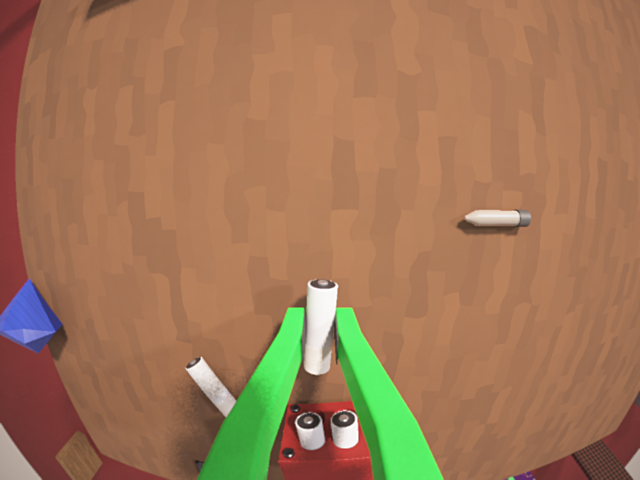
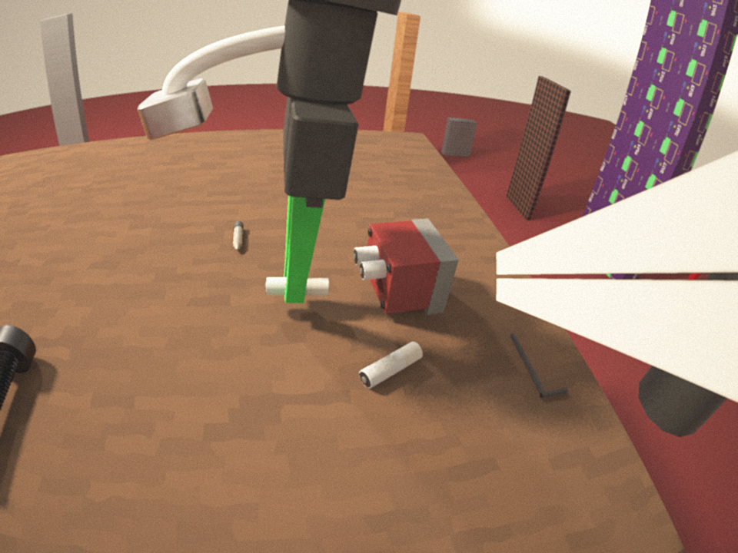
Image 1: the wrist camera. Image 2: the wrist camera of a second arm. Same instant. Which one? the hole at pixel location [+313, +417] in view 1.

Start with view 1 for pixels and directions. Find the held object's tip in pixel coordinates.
(316,366)
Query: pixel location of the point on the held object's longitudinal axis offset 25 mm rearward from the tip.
(319,328)
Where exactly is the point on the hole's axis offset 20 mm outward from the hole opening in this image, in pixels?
(309,395)
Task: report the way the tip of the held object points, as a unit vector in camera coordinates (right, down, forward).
[-0.06, 0.97, 0.22]
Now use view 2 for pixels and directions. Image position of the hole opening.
(380,287)
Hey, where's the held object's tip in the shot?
(328,286)
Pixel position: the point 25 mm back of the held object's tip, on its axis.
(297,286)
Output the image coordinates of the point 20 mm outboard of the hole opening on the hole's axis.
(357,289)
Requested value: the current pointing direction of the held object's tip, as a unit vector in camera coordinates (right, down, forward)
[0.99, 0.01, 0.17]
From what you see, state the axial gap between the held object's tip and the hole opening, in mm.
42.6 mm
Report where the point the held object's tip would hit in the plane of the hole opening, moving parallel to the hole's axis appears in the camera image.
(378,281)
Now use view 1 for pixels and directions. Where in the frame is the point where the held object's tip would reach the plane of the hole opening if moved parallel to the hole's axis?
(324,418)
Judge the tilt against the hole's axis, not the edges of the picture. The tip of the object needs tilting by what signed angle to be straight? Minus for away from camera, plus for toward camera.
+2.1°
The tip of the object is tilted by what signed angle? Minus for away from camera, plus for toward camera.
-2.1°
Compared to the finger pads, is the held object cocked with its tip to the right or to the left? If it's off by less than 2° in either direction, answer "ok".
left
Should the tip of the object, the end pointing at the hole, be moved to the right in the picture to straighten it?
Yes
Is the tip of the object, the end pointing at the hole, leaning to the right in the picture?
No
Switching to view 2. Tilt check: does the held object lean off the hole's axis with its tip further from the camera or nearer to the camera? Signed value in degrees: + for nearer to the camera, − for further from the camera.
6.8
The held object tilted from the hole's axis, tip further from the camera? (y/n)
no
